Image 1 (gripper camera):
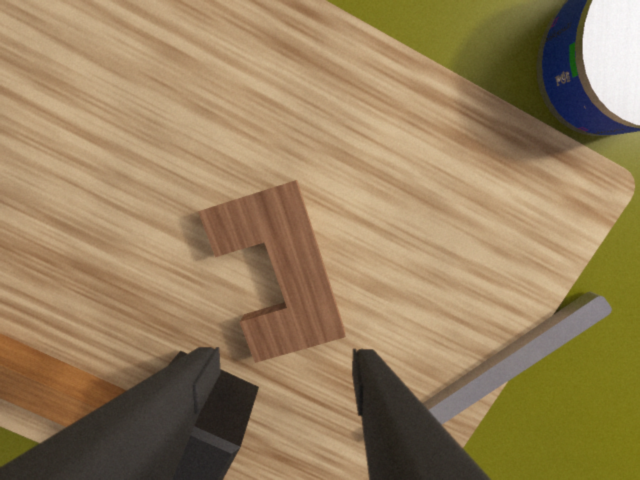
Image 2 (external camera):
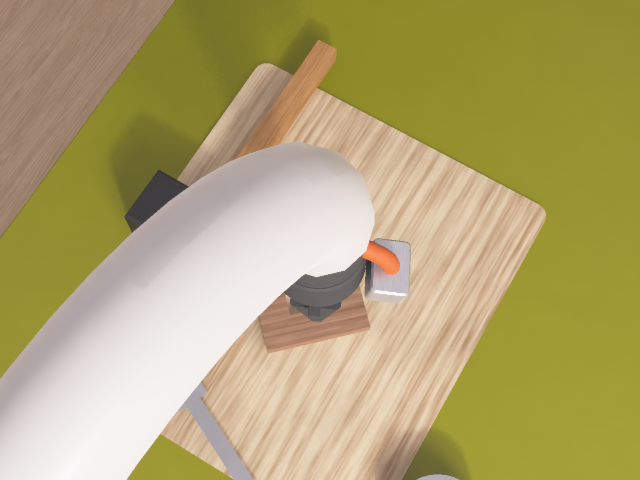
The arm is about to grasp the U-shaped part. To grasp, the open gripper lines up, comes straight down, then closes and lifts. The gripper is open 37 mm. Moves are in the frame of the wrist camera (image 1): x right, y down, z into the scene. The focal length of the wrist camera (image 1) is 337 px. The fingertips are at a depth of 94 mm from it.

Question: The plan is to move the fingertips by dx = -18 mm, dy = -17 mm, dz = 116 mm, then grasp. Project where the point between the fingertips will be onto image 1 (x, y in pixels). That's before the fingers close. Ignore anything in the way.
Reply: (275, 266)

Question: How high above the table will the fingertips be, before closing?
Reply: 5 mm

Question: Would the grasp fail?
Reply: Yes.

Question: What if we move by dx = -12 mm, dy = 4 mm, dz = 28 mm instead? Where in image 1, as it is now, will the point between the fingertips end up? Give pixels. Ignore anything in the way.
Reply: (260, 343)

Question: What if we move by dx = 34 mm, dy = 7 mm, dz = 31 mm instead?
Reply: (386, 348)

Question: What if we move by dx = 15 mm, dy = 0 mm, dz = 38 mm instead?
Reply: (332, 326)

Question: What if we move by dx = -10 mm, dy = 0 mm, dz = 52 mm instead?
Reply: (275, 317)

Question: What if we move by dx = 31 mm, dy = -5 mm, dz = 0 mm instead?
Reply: (397, 342)

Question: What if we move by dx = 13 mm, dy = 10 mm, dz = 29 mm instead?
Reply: (330, 359)

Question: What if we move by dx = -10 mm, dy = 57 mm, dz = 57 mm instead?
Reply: (276, 440)
